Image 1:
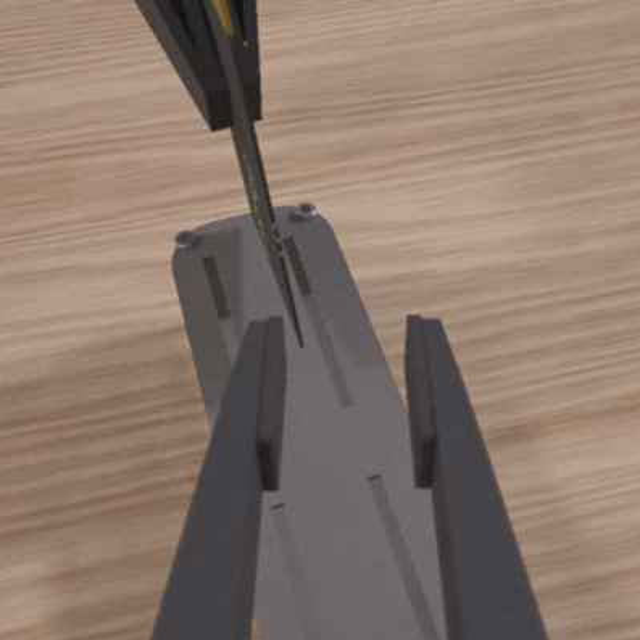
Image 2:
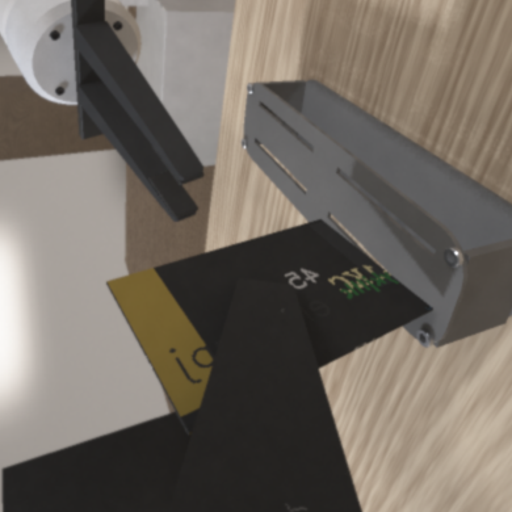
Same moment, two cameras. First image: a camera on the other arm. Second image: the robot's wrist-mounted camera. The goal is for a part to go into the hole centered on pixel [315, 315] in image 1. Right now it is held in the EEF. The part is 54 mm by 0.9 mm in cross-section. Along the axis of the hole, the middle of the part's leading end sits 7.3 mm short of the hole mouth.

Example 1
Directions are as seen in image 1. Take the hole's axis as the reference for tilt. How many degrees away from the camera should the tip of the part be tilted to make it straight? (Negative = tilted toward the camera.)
9°

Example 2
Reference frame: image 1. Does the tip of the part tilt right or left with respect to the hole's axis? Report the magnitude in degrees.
3 deg right

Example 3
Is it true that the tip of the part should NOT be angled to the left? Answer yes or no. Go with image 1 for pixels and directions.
no

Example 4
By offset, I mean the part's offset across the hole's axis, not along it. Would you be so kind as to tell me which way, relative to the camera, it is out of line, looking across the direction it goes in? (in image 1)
Away from the camera

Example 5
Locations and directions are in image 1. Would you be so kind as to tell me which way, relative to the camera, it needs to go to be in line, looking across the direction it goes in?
Toward the camera

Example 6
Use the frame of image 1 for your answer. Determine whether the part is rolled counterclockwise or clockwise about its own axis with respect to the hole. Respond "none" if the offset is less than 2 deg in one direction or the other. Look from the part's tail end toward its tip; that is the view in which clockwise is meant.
none

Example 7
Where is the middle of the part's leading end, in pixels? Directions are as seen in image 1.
(275, 275)

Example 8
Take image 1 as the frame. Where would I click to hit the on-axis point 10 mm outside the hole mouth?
(312, 290)

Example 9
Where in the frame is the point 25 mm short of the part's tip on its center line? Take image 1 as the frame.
(255, 190)

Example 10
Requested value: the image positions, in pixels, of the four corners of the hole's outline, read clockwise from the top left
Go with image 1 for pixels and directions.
(281, 239), (292, 236), (354, 405), (341, 408)

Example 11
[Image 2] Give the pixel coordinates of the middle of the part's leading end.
(370, 259)

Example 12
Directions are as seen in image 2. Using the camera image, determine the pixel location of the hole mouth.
(367, 254)

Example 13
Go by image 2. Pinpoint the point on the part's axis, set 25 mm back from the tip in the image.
(317, 279)

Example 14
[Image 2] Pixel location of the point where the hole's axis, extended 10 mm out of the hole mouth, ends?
(345, 259)

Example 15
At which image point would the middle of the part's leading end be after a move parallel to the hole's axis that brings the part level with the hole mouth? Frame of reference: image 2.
(387, 255)

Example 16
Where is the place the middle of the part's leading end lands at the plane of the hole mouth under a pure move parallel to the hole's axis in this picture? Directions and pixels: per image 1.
(279, 294)

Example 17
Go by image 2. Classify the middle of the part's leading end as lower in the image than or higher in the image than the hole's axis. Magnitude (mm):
2 mm lower
